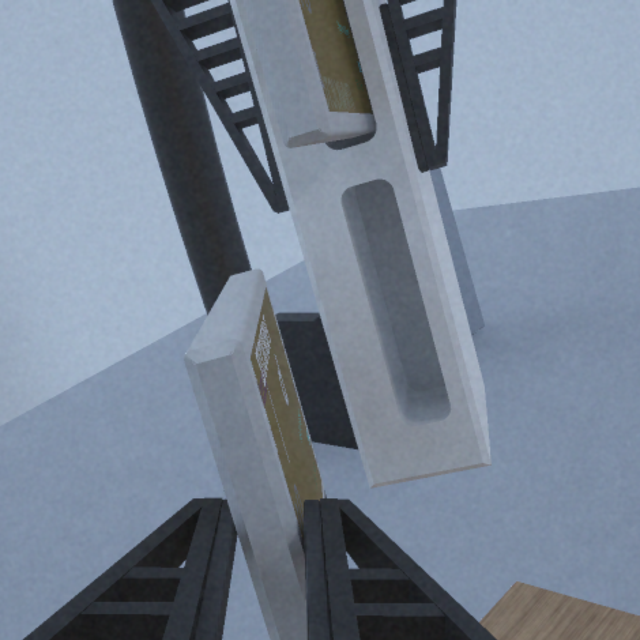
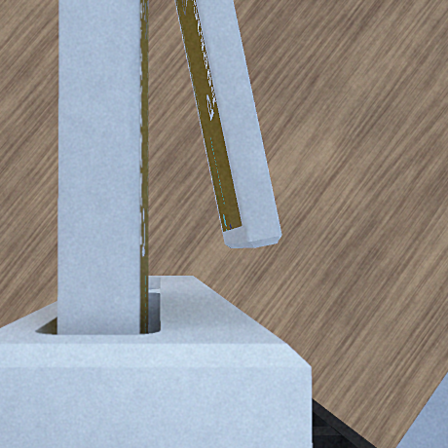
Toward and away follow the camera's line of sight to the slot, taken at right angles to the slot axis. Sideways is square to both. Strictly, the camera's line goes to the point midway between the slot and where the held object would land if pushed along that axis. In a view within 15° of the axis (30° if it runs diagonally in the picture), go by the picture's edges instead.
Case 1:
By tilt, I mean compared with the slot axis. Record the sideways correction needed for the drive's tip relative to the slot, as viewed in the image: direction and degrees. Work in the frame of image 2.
Left, 11.4°
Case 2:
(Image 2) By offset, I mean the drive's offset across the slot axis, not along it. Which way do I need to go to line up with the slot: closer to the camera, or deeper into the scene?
Closer to the camera.
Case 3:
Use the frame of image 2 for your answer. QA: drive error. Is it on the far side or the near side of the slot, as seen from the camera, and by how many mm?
Far side, 10 mm
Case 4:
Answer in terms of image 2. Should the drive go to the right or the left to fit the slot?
It should go to the left.
